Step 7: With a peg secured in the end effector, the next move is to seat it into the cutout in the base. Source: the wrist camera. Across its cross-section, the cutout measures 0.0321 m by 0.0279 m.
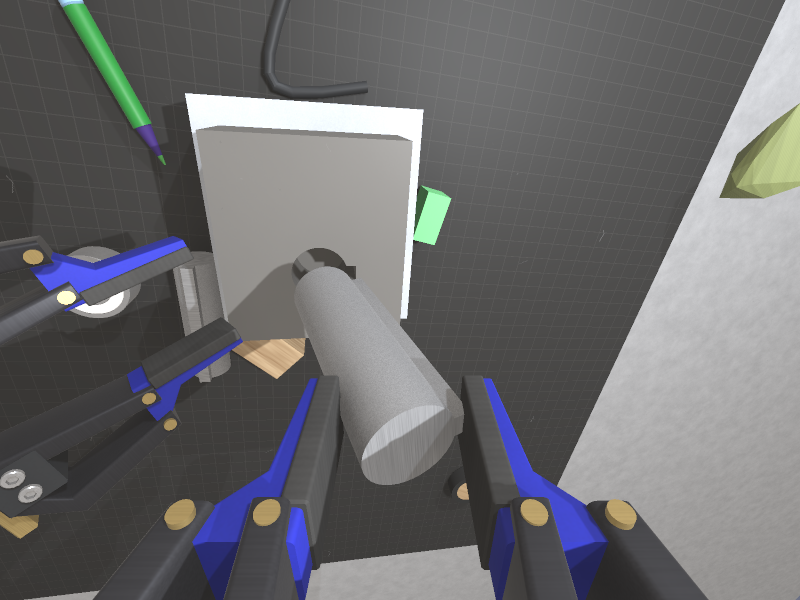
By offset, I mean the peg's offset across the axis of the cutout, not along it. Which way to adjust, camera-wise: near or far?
Far.
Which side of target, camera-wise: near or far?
Near.
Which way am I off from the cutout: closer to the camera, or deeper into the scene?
Closer to the camera.
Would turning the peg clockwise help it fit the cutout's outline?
Yes.
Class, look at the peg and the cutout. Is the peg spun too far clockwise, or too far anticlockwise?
anticlockwise
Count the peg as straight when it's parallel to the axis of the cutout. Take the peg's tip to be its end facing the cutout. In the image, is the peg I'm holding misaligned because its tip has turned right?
No
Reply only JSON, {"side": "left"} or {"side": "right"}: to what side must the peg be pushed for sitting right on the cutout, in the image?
{"side": "left"}
